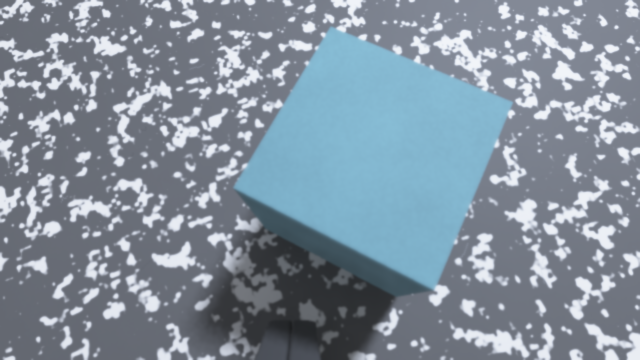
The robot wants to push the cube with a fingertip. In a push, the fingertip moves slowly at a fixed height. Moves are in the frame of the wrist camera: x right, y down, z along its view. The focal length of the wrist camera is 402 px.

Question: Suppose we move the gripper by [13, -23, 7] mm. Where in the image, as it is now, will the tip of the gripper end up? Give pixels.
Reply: [337, 238]

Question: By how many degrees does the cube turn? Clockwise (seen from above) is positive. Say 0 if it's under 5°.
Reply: 0
